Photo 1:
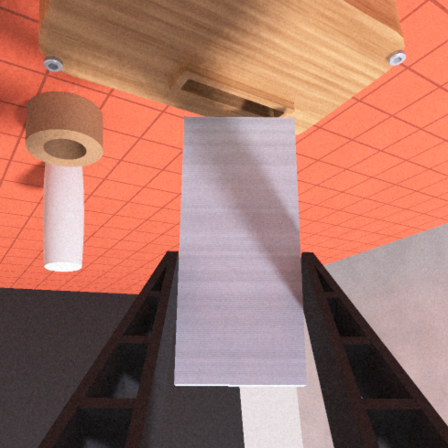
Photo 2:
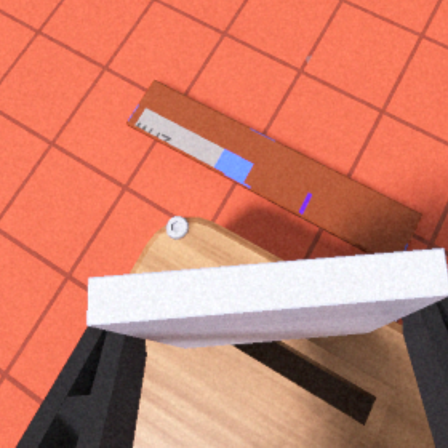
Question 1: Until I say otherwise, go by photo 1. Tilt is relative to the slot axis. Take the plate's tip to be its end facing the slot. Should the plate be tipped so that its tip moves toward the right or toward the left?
Its tip should move toward the left.
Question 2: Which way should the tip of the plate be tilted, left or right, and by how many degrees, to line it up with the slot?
Left, 5 degrees
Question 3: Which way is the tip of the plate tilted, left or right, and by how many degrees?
Right, 5 degrees
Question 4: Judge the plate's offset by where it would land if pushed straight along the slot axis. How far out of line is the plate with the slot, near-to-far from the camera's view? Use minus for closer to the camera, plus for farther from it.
+6.1 mm
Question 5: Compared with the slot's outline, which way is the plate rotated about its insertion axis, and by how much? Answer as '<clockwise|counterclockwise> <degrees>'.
counterclockwise 33
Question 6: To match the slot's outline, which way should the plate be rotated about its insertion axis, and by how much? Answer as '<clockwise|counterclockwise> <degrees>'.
clockwise 33
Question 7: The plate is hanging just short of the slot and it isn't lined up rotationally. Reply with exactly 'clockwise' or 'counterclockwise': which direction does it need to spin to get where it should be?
clockwise
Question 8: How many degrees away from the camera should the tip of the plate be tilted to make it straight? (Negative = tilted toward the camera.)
-3°
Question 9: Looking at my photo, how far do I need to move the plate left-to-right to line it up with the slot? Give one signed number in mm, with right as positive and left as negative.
-0.7 mm
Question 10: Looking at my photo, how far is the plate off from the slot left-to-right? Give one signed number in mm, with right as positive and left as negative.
+0.7 mm
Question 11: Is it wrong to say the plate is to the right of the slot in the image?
No
